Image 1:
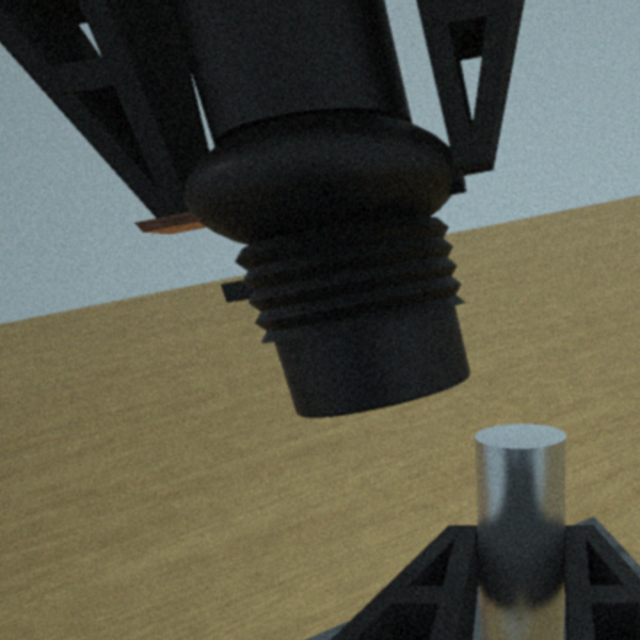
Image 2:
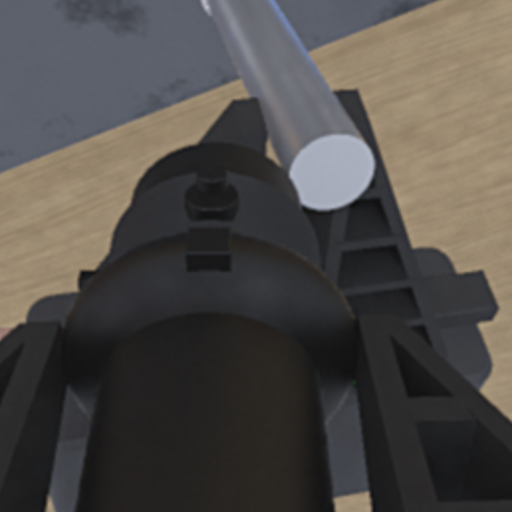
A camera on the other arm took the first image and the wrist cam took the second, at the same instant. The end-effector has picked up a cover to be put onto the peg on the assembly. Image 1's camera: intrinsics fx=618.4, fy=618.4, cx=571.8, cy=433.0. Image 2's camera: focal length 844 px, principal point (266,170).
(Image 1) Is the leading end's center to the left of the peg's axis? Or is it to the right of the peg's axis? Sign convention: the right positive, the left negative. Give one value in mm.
-15.2

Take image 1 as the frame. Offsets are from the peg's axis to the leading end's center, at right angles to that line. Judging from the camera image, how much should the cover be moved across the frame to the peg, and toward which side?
15.2 mm toward the right

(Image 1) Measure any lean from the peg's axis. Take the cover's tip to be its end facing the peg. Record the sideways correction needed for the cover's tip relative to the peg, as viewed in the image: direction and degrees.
Left, 11°
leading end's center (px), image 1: (386,393)
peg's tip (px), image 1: (520,435)
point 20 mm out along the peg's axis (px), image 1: (519,260)
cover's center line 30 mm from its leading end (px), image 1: (310,109)
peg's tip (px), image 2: (331,172)
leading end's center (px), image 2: (216,214)
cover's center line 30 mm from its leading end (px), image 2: (209,419)
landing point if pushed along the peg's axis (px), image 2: (208,190)
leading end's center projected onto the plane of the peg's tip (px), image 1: (389,436)

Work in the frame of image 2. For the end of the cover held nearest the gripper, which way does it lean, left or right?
left

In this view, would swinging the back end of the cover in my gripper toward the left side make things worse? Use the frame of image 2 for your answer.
Yes
